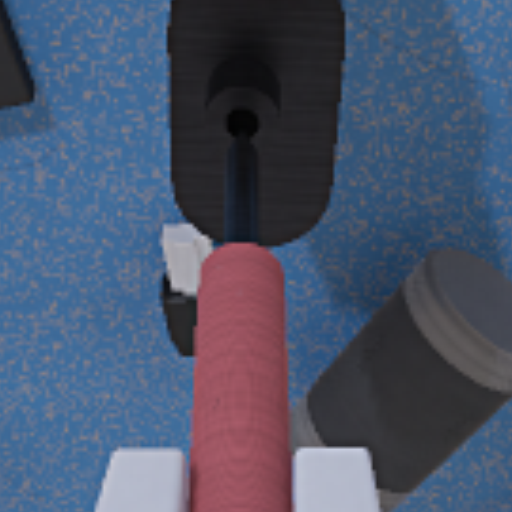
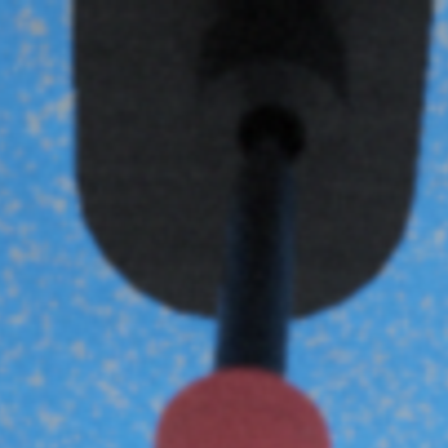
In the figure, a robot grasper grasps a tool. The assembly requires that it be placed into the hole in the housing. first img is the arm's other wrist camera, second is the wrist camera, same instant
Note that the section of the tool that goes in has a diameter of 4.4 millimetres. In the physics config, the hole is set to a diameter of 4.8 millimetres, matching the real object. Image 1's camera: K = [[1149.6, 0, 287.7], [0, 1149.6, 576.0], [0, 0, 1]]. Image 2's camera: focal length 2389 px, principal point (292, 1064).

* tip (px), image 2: (269, 138)
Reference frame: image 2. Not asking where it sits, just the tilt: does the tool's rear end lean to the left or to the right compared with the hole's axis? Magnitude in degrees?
left, 1 degree
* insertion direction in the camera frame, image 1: [0.00, -0.76, 0.66]
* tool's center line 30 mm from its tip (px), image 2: (247, 399)
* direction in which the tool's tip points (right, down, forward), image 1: [-0.02, -0.75, 0.66]
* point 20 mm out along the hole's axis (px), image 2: (264, 300)
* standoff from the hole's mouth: 0.13 cm
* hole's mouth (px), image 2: (270, 136)
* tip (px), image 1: (242, 132)
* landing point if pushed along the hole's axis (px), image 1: (242, 127)
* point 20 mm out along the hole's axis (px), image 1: (237, 202)
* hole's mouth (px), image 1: (242, 123)
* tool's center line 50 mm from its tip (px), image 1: (241, 361)
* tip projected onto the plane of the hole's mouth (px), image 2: (269, 128)
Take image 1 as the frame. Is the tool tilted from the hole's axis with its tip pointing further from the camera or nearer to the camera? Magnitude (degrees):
0 degrees
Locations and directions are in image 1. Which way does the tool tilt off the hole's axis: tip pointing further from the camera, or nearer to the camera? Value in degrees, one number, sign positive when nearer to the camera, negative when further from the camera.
0
